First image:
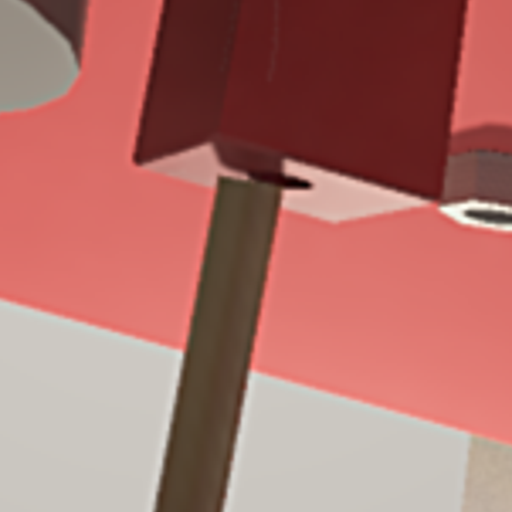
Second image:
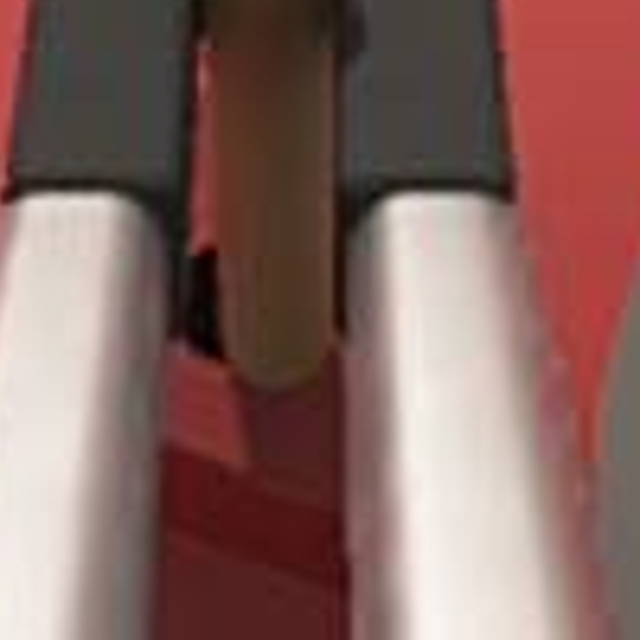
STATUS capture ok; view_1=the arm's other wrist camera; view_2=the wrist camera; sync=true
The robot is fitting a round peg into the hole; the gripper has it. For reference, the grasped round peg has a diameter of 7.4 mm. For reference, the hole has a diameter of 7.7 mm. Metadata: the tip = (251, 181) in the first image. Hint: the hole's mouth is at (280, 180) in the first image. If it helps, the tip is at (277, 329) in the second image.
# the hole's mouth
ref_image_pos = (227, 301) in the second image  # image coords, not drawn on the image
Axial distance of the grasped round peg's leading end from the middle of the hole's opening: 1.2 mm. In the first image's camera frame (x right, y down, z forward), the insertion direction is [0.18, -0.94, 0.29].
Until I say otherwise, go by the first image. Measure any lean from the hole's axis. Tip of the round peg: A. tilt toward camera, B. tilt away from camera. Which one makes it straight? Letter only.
B

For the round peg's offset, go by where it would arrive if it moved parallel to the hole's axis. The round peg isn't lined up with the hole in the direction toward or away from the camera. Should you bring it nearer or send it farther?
Farther

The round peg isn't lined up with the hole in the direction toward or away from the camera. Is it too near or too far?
Too near

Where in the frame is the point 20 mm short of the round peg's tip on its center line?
(216, 364)

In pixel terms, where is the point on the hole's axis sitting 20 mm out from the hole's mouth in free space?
(250, 360)

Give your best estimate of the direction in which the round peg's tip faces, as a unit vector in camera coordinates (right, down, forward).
[0.19, -0.98, 0.11]

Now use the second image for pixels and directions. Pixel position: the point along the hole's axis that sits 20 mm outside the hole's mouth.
(219, 233)

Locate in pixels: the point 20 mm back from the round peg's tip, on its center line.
(273, 199)

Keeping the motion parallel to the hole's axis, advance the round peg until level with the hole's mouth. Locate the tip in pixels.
(278, 333)

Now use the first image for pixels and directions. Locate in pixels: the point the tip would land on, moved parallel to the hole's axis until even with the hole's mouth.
(252, 171)

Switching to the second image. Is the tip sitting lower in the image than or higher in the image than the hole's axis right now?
Lower

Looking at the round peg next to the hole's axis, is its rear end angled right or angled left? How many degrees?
0.2° left
